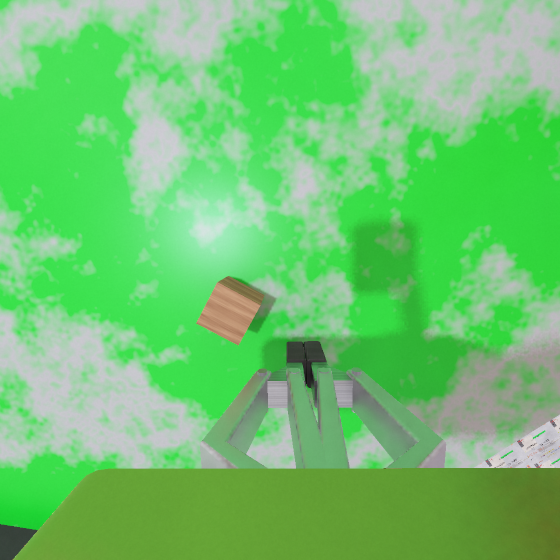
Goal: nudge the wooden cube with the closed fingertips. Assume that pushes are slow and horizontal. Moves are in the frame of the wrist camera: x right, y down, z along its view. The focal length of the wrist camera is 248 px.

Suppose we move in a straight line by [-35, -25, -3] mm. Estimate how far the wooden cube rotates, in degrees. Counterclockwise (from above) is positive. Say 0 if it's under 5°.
0
